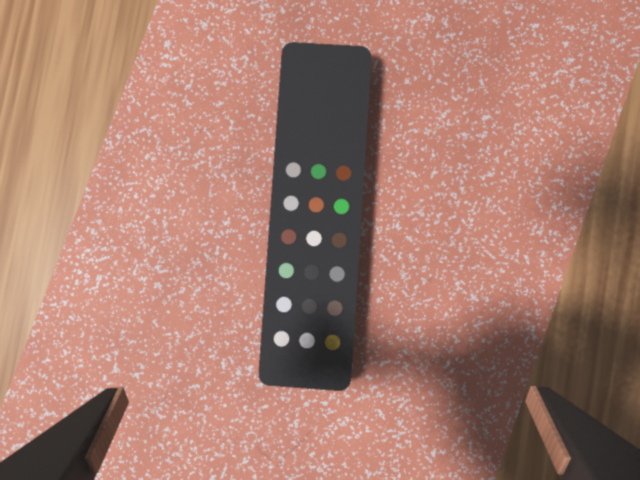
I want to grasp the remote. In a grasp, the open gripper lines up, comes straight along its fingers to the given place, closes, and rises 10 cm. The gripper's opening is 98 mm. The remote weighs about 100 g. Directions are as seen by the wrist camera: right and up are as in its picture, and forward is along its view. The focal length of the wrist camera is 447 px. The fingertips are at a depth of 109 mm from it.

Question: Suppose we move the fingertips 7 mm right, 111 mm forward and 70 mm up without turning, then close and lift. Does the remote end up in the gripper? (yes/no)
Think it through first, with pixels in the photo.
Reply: Open fingertips: (237, 174) and (436, 172)
Their height above the table: 10 mm
Way in: clear.
The fingers overlap it by 11 mm from their tips.
Width at the pads: 44 mm
Once gripped, the pads press on it about 10° from head-on.
Weight: about 100 g
Center of mass: (316, 215)
The pads can hold that.
Answer: yes
